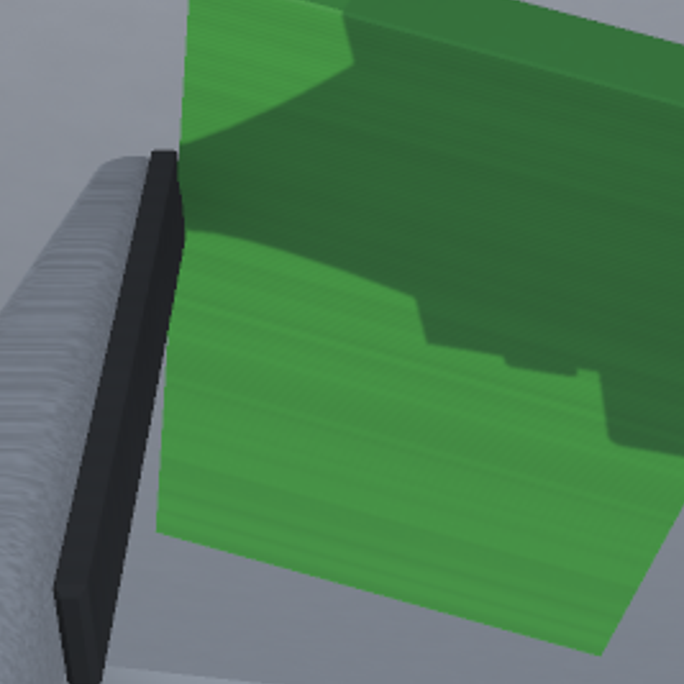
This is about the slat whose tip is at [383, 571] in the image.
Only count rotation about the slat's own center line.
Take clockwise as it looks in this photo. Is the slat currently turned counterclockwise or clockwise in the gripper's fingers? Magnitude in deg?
13° clockwise
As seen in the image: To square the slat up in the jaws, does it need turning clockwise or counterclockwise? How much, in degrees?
13° counterclockwise
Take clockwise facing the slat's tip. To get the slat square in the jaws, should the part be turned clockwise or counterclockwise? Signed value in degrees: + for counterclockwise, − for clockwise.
-13
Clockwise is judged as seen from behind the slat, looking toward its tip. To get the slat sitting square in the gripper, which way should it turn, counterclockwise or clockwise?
Counterclockwise
